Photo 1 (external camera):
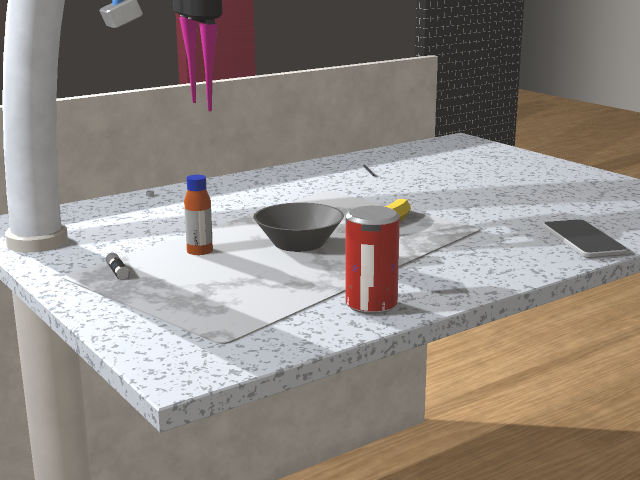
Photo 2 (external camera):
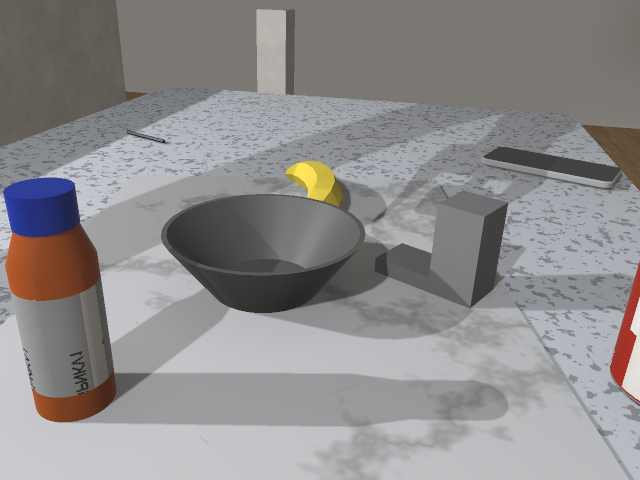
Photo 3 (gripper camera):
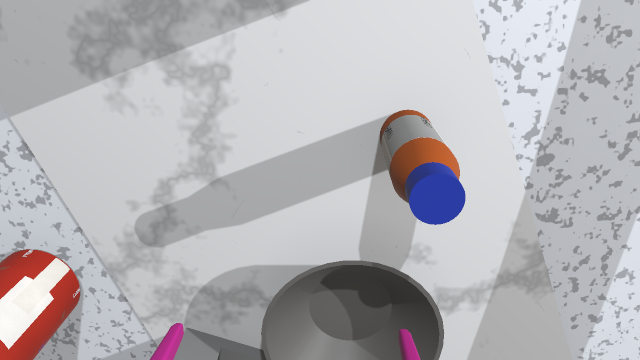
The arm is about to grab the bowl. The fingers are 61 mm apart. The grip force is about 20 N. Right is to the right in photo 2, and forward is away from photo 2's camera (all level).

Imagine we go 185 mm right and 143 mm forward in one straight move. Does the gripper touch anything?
No.
